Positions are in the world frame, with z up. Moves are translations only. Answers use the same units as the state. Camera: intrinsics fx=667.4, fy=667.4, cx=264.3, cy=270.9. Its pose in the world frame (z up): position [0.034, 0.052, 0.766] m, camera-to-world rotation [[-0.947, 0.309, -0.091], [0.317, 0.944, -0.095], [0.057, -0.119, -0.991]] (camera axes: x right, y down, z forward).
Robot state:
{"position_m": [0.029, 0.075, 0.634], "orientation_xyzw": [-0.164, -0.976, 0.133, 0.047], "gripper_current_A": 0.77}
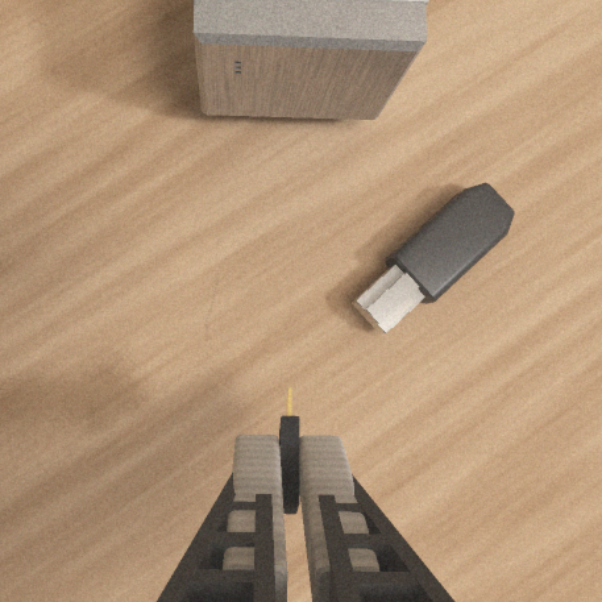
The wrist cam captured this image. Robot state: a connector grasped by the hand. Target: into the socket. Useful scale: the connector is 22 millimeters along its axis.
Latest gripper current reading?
0.77 A
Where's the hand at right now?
[0.029, 0.075, 0.634]
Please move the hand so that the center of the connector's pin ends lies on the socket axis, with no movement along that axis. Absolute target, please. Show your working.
Now at [0.029, 0.075, 0.634]
Move by [0.011, -0.004, -0.007]
x: 0.029 + 0.011 = 0.040
y: 0.075 - 0.004 = 0.071
z: 0.634 - 0.007 = 0.627
=> [0.040, 0.071, 0.627]
